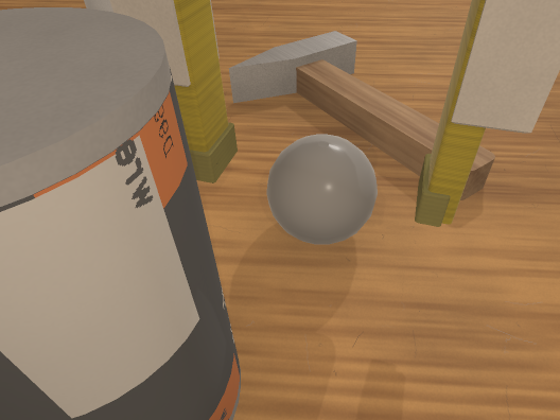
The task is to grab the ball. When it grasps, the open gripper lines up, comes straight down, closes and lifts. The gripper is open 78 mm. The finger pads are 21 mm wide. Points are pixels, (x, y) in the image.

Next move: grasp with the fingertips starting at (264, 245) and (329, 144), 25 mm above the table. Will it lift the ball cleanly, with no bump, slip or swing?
Yes.
